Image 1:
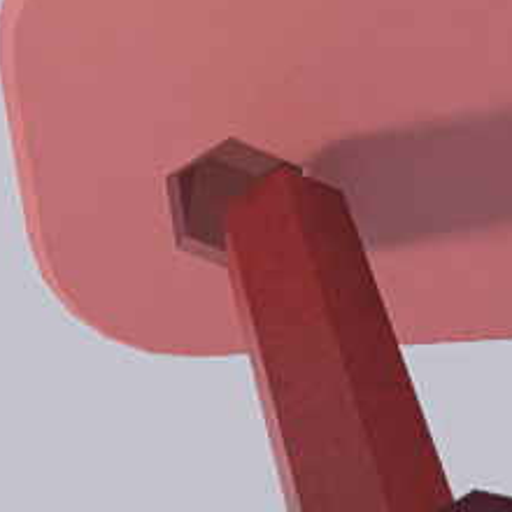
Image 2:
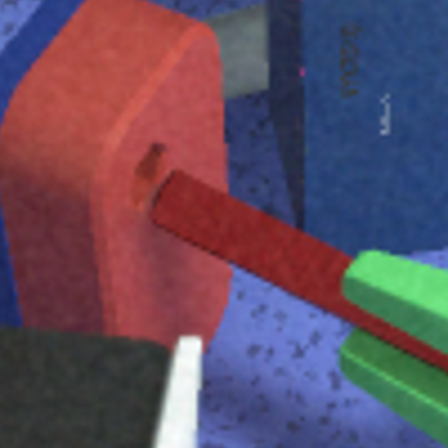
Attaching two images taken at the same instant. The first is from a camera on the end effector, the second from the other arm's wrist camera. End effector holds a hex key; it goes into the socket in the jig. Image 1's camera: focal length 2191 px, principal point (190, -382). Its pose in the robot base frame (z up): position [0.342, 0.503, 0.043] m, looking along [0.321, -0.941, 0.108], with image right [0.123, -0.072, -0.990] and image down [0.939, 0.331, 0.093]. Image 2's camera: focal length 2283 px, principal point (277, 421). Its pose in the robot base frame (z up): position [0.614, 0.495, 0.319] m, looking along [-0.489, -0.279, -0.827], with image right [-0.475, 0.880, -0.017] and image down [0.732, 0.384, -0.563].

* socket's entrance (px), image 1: (243, 208)
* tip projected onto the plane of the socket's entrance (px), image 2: (149, 190)
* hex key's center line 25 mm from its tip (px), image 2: (311, 271)
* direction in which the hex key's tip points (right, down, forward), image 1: [-0.12, -0.27, 0.96]
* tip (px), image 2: (161, 195)
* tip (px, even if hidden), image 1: (283, 224)
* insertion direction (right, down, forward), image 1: [0.07, -0.33, 0.94]
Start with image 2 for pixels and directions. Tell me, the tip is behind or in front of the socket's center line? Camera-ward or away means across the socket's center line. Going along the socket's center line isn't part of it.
behind
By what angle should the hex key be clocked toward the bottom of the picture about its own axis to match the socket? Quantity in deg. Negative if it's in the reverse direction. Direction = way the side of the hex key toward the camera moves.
4
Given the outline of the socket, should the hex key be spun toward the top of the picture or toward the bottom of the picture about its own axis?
down
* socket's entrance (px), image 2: (148, 176)
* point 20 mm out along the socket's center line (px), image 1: (227, 394)
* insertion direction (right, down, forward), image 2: [-0.88, -0.38, 0.28]
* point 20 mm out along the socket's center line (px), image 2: (267, 225)
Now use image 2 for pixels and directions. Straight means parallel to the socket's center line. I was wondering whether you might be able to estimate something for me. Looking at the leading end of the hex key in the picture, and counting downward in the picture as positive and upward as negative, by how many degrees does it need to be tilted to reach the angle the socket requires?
+5°
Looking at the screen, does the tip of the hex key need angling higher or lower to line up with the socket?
Lower
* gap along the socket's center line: 2.2 mm
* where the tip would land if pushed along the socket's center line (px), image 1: (284, 206)
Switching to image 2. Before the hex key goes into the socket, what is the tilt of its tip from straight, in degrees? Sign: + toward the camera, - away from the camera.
+11°
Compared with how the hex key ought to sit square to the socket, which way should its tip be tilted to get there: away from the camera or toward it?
Away from the camera
